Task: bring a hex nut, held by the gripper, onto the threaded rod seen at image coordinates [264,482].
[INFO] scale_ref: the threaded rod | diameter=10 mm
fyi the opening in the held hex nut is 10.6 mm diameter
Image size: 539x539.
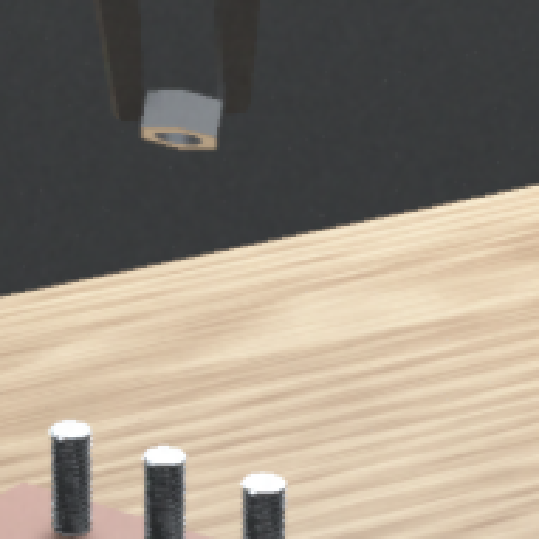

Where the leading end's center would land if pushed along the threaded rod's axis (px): (177, 485)
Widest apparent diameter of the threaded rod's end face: 43 px
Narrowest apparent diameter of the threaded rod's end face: 17 px

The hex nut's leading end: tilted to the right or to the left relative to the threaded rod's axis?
Left

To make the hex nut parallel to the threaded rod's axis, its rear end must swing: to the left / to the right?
Left

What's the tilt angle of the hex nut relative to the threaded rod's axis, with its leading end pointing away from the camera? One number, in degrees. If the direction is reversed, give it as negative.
-30

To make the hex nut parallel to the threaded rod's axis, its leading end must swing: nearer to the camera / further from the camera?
Further
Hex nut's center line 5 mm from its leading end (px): (182, 116)
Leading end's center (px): (178, 138)
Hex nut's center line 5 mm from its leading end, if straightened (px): (178, 116)
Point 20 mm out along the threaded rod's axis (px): (265, 400)
